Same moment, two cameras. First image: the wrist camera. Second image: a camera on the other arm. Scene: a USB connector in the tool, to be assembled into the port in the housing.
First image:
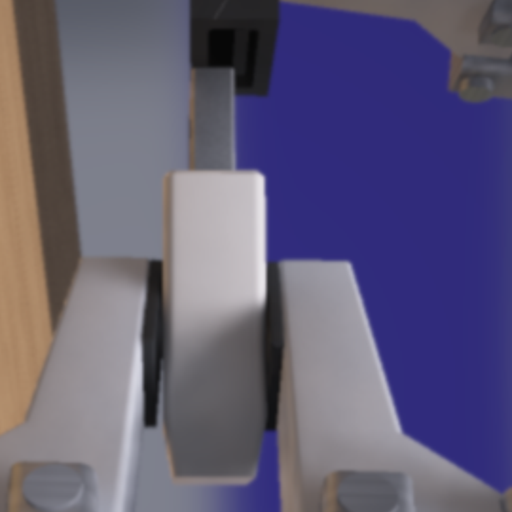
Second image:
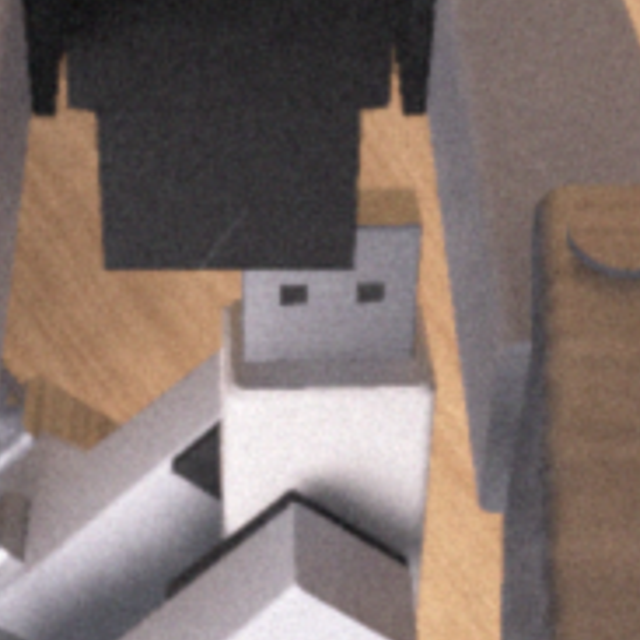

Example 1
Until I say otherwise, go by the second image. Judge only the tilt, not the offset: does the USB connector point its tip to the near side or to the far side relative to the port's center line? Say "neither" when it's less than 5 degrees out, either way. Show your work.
Tip at [331, 207]
20 mm back along its center line: [323, 422]
If it were straight, that would be at [322, 416]
The difference has a component of 6.0 px to the near side
At about 10.01 px/mm, that's 6.0 / 10.01 = 0.6 mm
Its tail end leans asin(0.6 / 20) = 2° that way, so its tip points to the far side
=> neither

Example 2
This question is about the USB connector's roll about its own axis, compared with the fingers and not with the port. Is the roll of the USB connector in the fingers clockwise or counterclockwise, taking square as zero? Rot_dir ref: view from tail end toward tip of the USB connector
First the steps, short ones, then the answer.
Across its tip, its midline runs from [242, 209] to [419, 205]
Square in the fingers, that would run from [242, 207] to [419, 207]
So it's rolled about 2° clockwise
=> clockwise

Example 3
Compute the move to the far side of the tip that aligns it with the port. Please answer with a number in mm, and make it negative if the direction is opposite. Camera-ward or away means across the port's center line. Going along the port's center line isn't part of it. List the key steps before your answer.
The second image: tip at [331, 207], port at [228, 225]
The first image: tip at [210, 92], port at [231, 60]
Let g be the gap along the axis, d the offset away from the second image's camera, and s the offset to the right in the second image
s ≈ 6.9 mm
In the second image it looks -1.2 mm out along the axis: 0.76 g - 0.65 d + 0.02 s = -1.2
In the first image it looks -2.3 mm across the axis (right is positive): -1.0 d + 0.02 s = -2.3
Solving: g = 0.3 mm, d = 2.4 mm
=> -2.4

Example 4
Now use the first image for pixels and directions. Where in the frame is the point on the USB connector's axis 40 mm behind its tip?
[212, 446]

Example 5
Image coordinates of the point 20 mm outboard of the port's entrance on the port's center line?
[227, 242]

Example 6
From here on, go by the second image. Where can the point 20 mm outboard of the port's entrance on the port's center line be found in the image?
[229, 436]

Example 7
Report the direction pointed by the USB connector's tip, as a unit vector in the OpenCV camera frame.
[-0.01, -0.84, -0.55]

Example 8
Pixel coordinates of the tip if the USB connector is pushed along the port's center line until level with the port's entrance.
[331, 204]

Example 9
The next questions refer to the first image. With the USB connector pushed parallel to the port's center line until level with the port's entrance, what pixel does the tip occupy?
[210, 90]

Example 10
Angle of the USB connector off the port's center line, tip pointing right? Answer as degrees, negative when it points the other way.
-2
